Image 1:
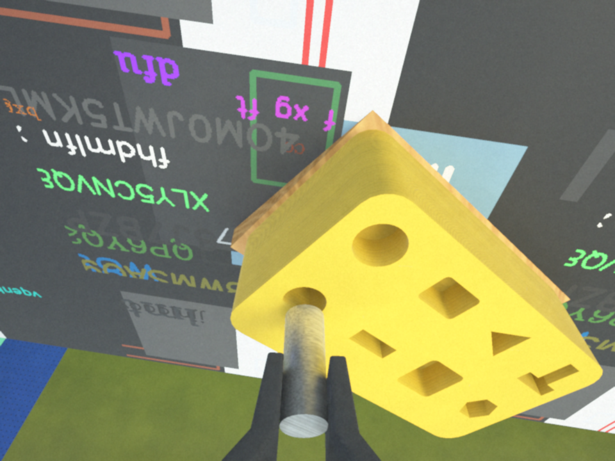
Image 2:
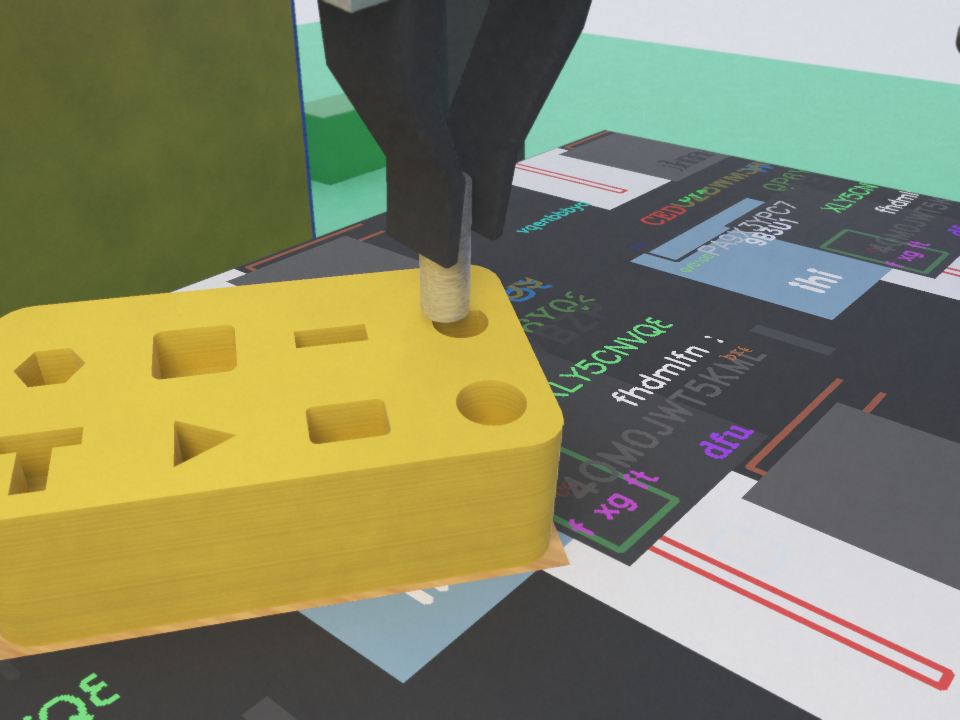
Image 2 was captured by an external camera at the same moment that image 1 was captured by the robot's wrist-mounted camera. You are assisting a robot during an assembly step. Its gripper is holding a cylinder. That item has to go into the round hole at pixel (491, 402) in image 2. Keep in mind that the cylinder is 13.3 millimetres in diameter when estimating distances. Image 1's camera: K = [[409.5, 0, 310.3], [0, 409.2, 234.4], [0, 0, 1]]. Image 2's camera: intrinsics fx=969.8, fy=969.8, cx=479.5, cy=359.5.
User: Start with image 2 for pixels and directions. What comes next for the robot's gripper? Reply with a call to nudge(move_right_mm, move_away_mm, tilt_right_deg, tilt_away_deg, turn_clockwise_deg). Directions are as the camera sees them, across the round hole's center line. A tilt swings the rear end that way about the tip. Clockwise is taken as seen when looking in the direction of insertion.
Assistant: nudge(12.4, -36.2, 1, 1, 0)
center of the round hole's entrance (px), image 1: (380, 246)
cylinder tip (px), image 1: (304, 317)
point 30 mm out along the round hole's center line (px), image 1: (394, 326)
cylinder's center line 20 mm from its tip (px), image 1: (304, 368)
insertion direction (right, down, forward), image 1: [0.02, -0.63, 0.78]
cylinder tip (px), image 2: (445, 307)
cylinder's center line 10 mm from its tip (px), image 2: (445, 276)
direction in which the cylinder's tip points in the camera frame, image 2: [-0.02, 0.79, 0.62]
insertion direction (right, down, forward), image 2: [-0.03, 0.80, 0.60]
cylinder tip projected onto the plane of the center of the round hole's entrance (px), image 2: (445, 315)
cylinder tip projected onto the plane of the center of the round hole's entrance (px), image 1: (304, 312)
